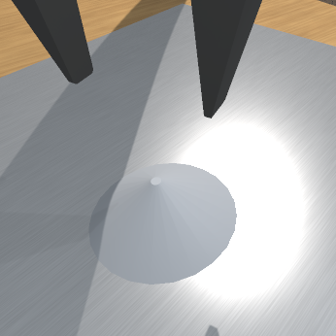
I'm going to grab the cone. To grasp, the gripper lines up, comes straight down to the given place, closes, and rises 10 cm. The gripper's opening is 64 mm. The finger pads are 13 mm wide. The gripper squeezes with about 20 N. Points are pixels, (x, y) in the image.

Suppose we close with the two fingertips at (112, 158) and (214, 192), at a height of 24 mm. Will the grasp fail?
Yes.
